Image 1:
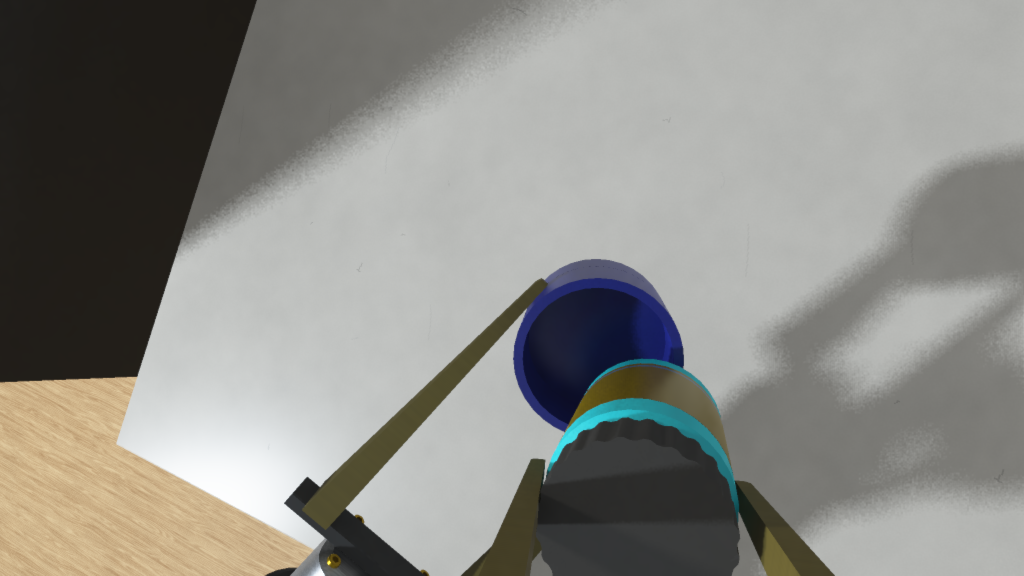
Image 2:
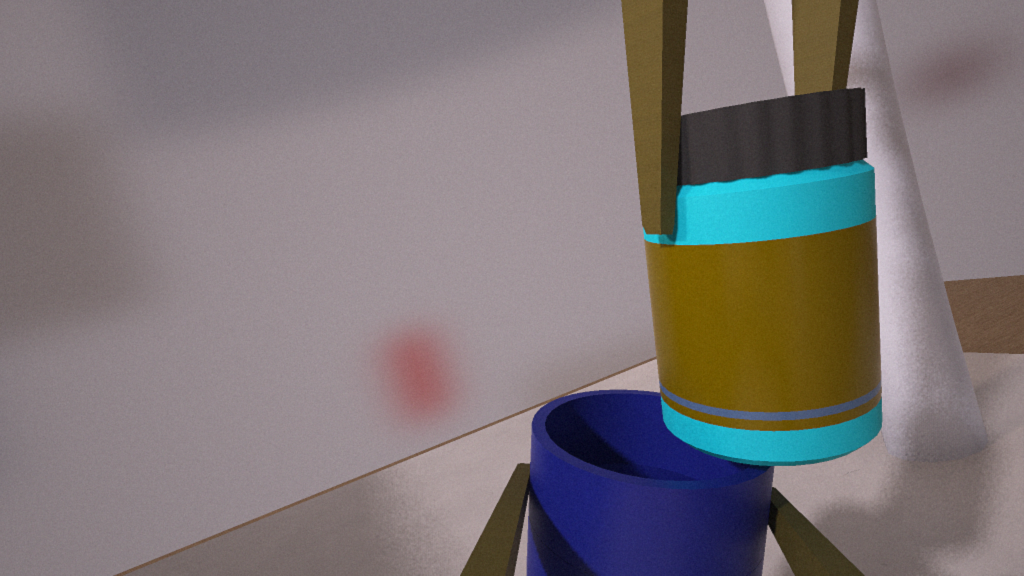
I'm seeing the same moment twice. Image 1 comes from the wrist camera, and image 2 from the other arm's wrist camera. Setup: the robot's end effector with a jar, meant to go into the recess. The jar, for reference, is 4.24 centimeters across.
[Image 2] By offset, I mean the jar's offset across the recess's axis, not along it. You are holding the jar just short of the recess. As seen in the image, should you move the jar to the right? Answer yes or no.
No
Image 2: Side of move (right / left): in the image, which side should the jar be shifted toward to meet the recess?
Left
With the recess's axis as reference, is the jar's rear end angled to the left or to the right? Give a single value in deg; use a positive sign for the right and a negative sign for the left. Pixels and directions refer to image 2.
-9
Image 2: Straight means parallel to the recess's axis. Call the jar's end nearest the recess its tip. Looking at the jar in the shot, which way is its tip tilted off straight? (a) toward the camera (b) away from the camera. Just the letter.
b
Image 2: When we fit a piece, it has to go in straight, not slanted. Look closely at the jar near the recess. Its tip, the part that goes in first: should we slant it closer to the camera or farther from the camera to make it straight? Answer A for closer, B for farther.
A
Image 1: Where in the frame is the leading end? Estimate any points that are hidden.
(648,425)
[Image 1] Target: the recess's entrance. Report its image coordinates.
(597,361)
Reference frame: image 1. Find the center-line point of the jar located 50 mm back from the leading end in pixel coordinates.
(637,500)
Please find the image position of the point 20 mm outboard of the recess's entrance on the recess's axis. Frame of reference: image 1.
(598,384)
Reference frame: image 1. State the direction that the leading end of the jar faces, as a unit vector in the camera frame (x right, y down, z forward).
[0.27, -0.11, 0.96]
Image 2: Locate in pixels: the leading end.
(765,421)
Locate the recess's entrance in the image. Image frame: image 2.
(648,429)
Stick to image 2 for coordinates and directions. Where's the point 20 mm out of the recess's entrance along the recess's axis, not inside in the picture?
(654,343)
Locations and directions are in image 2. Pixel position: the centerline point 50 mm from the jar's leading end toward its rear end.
(749,186)
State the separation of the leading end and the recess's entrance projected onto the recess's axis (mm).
5.2 mm
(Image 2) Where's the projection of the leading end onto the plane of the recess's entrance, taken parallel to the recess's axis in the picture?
(763,444)
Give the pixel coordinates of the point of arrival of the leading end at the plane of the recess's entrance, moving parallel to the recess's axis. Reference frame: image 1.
(646,417)
